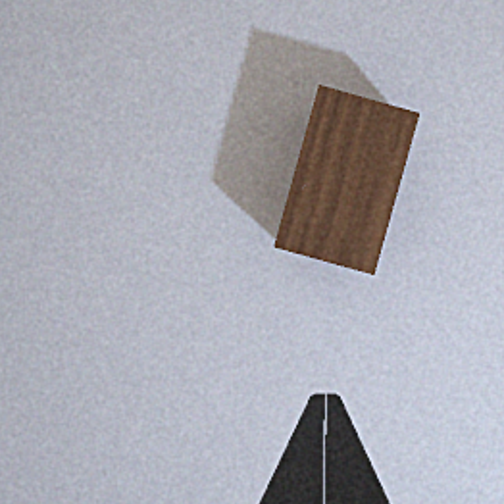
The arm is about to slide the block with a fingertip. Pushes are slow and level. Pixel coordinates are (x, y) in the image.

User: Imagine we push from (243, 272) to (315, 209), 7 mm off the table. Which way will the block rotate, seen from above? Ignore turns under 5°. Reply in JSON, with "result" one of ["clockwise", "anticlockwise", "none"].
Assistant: {"result": "none"}
